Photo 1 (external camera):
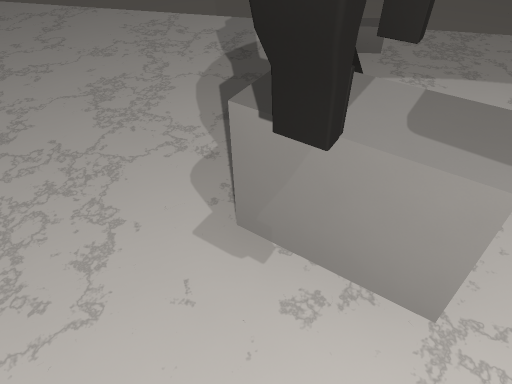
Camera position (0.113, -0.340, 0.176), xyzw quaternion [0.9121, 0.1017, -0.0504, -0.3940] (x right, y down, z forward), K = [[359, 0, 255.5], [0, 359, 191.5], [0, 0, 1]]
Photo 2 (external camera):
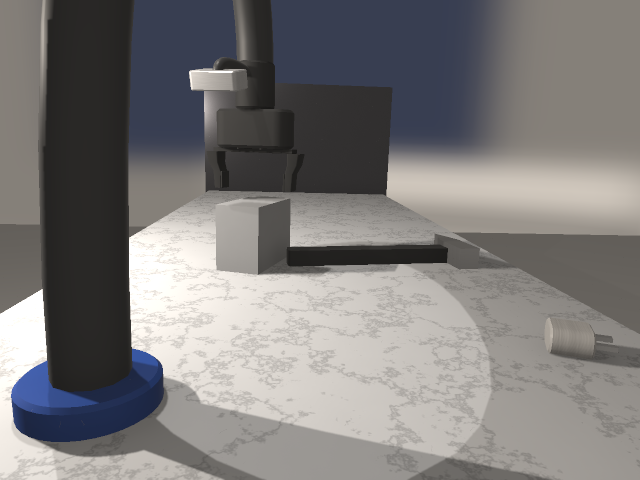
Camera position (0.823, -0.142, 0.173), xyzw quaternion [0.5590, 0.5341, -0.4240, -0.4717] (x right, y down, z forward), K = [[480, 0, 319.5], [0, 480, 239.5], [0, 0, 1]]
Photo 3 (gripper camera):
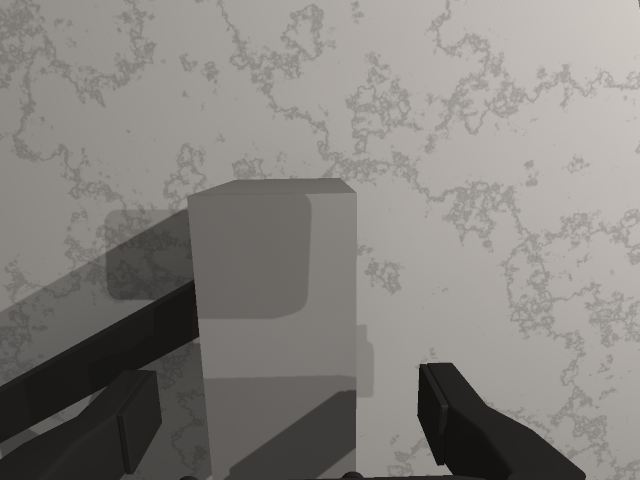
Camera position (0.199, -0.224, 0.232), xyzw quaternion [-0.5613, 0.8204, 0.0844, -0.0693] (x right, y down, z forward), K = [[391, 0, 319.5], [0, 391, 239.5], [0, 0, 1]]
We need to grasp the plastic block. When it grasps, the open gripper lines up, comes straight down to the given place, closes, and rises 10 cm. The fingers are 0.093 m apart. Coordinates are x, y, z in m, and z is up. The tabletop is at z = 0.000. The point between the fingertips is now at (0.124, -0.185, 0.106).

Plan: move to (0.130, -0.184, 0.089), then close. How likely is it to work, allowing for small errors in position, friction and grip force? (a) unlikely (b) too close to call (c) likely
b
